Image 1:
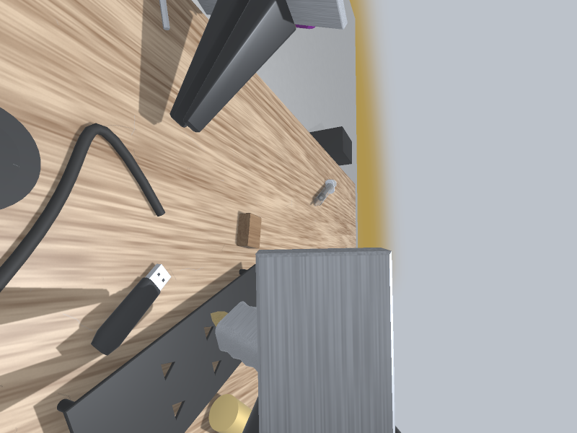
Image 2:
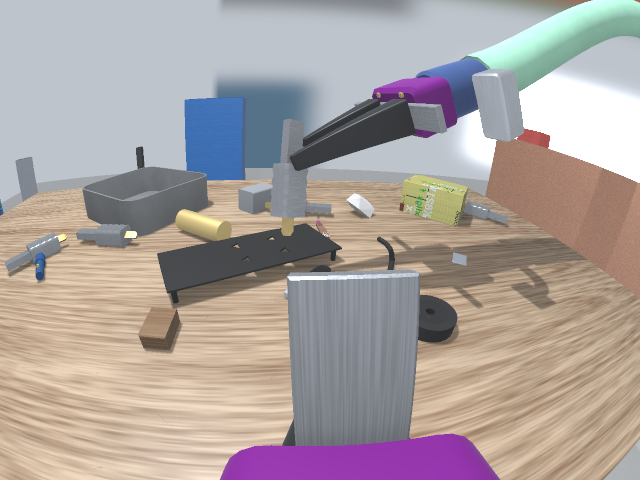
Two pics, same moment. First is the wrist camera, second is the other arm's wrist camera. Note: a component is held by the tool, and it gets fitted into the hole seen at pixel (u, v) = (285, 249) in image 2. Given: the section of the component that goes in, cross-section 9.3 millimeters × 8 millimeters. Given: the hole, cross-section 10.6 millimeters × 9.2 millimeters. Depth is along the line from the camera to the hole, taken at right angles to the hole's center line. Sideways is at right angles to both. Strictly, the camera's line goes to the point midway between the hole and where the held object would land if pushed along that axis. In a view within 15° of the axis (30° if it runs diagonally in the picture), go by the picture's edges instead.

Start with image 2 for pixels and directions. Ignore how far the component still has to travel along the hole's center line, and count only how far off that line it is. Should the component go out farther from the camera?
Yes

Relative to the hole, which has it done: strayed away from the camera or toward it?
toward

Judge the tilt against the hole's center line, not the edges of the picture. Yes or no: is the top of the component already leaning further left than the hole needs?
no

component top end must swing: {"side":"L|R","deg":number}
{"side":"L","deg":1.9}

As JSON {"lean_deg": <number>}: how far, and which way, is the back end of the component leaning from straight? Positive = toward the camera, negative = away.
{"lean_deg": -15.5}

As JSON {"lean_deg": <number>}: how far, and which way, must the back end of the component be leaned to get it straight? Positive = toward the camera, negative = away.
{"lean_deg": 15.5}
